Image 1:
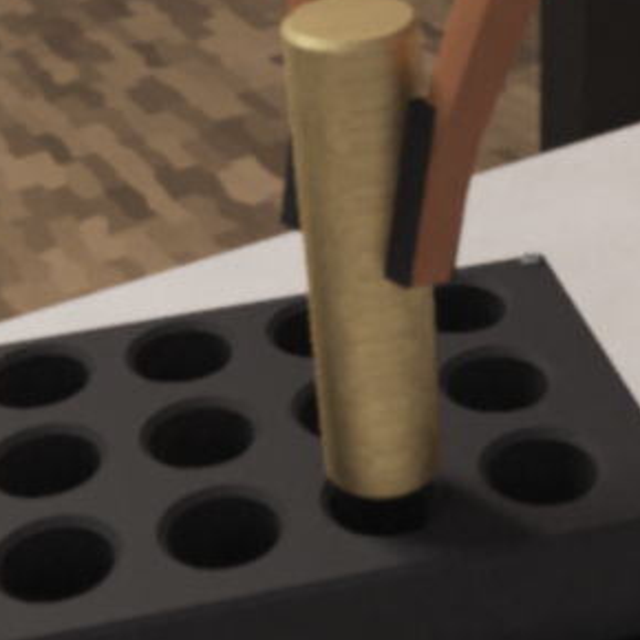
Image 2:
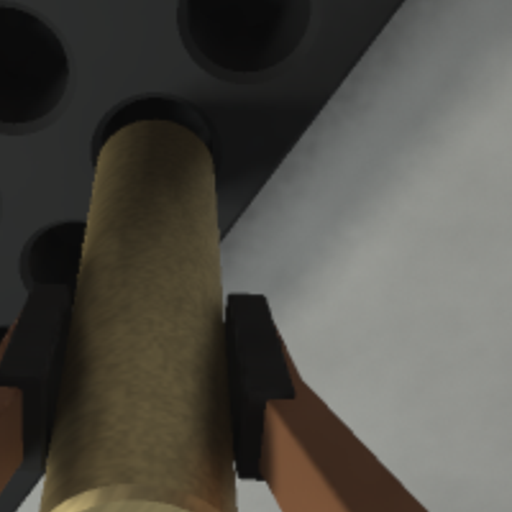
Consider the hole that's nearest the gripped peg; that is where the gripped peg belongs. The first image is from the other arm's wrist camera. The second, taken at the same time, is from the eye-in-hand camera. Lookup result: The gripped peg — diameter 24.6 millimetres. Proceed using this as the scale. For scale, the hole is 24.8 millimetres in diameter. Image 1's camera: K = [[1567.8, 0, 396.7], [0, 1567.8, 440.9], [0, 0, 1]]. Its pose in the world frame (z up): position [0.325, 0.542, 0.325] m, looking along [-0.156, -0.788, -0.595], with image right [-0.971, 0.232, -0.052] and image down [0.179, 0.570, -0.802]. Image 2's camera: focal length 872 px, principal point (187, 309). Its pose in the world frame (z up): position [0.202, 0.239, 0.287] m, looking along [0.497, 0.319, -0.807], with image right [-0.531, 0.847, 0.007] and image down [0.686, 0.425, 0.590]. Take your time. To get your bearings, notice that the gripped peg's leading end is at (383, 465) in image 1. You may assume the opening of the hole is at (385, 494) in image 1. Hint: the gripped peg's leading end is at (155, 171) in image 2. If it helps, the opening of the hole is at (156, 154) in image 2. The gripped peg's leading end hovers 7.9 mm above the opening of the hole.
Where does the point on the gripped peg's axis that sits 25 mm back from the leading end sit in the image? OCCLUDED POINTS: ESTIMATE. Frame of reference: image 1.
(376, 369)
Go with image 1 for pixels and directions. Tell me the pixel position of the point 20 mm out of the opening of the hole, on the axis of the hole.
(379, 420)
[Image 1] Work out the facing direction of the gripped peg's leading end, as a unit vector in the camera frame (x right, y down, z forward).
[0.05, 0.80, 0.59]
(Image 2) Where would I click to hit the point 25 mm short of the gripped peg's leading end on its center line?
(152, 233)
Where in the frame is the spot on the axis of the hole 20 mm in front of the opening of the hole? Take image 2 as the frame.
(154, 199)
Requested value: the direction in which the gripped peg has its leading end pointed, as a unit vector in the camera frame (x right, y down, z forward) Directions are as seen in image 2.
[-0.01, -0.59, 0.81]
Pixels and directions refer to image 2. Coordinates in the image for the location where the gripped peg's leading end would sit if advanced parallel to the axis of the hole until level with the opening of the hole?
(156, 154)
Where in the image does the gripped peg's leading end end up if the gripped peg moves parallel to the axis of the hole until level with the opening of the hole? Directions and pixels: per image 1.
(385, 494)
